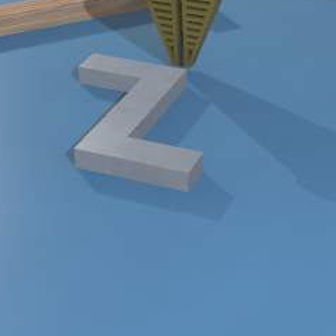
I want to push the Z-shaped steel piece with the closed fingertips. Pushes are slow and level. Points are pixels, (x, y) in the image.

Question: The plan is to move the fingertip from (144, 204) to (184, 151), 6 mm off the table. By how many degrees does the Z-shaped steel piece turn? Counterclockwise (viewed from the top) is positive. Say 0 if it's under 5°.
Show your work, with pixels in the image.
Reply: In the image, it goes mostly up.
The center of mass is at (135, 114).
The push's line passes right of the center of mass.
Pushing up, right of the center of mass, turns it counterclockwise.
Answer: 13
